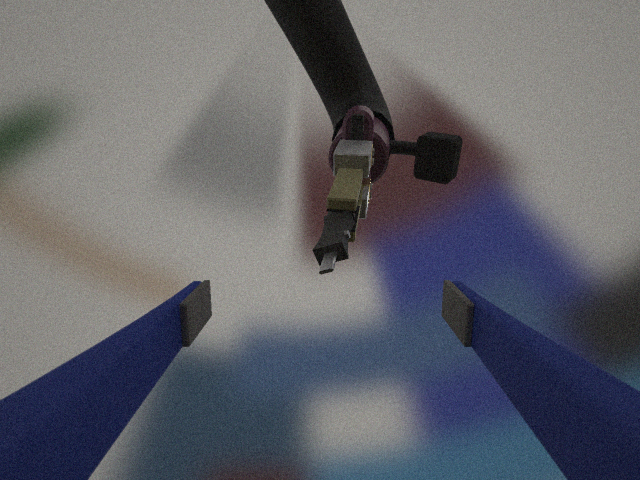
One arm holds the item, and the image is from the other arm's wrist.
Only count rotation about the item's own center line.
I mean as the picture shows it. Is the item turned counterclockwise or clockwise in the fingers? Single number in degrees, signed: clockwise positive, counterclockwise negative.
-21.7

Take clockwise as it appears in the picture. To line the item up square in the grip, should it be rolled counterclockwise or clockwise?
clockwise

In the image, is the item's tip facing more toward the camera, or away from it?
toward
